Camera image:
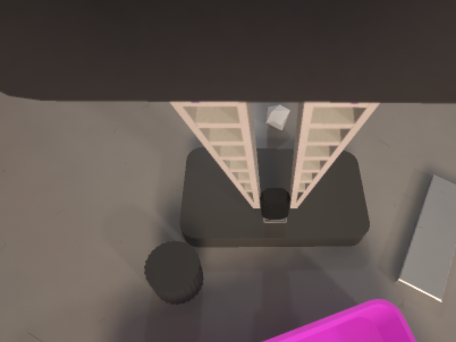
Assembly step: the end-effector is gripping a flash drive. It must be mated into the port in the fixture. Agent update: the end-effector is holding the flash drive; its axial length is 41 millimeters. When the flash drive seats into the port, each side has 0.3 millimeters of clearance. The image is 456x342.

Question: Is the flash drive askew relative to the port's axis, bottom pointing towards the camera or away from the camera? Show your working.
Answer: If it were straight, the flash drive would be seen about 27° from end-on
It's seen about 16° from end-on
Its tail end leans 27 - 16 = 11° towards the camera, so its bottom points away from the camera
Answer: Away
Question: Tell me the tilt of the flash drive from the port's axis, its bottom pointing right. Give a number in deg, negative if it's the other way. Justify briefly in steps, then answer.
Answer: Bottom at [274, 217]
30 mm back along its center line: [275, 201]
If it were straight, that would be at [279, 192]
The difference has a component of 2.8 px left
At about 1.87 px/mm, that's 2.8 / 1.87 = 1.5 mm
Its tail end leans asin(1.5 / 30) = 3° that way, so its bottom points right
Answer: 3
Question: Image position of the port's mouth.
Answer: [275, 217]
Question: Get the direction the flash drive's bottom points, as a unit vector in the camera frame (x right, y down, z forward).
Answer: [-0.02, 0.35, 0.94]
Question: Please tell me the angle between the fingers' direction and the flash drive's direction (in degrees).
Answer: 2
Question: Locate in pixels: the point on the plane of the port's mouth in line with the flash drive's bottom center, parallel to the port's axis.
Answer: [274, 217]
